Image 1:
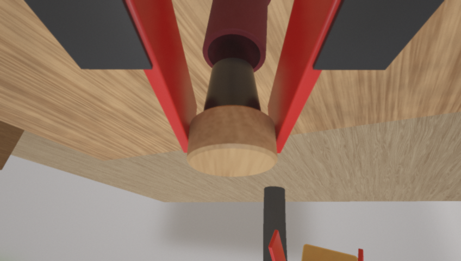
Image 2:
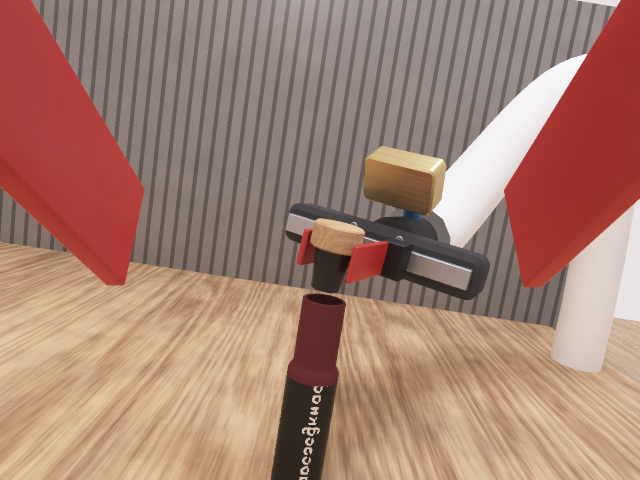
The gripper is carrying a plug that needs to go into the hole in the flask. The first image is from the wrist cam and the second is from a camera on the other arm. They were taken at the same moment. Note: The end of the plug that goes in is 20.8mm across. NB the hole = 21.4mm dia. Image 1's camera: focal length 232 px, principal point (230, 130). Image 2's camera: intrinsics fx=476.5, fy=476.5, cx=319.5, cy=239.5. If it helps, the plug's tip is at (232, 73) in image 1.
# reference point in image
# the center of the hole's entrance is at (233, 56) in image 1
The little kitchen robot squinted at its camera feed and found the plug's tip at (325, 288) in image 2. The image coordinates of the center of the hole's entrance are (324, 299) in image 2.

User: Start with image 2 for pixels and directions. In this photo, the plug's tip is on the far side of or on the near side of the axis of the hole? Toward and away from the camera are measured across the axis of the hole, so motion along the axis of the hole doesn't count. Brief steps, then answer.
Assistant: Image 2: tip at (325, 288), hole at (324, 299)
Image 1: tip at (232, 73), hole at (233, 56)
Let g be the gap along the axis, d the offset away from image 2's camera, and s the offset to the right in image 2
s ≈ -0.8 mm
In image 2 it looks 6.4 mm out along the axis: 0.97 g + 0.25 d = 6.4
In image 1 it looks 6.5 mm out along the axis: 0.71 g - 0.61 d - 0.36 s = 6.5
Solving: g = 7.1 mm, d = -1.9 mm
=> Near side
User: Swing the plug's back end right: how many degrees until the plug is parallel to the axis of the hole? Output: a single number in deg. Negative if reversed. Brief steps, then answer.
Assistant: Tip at (325, 288)
30 mm back along its center line: (337, 238)
If it were straight, that would be at (333, 237)
The difference has a component of 4.1 px right
At about 1.76 px/mm, that's 4.1 / 1.76 = 2.3 mm
Its back end leans asin(2.3 / 30) = 4° that way, so its tip points left
=> -4
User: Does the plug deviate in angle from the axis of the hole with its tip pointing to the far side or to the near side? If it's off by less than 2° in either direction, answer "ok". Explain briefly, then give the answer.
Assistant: If it were straight, the plug would be seen about 77° from end-on
It's seen about 74° from end-on
Its back end leans 77 - 74 = 3° to the near side, so its tip points to the far side
=> Far side
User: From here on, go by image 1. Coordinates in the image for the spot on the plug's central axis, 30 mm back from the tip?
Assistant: (232, 142)
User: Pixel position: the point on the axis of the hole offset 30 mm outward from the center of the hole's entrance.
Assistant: (226, 120)
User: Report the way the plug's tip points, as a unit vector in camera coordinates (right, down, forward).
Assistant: [0.01, -0.89, 0.46]
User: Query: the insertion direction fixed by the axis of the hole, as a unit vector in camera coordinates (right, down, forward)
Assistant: [0.10, -0.88, 0.46]
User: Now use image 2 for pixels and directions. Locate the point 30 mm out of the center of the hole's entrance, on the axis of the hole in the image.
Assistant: (332, 249)
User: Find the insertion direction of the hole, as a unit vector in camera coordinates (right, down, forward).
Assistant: [-0.15, 0.98, 0.13]
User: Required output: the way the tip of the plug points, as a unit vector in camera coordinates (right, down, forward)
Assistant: [-0.23, 0.96, 0.18]
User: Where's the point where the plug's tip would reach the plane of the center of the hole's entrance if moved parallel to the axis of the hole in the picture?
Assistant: (323, 300)
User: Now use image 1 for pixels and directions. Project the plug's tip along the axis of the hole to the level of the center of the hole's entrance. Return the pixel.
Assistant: (234, 59)
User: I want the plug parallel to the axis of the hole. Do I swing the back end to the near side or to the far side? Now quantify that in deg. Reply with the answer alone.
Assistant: 0°
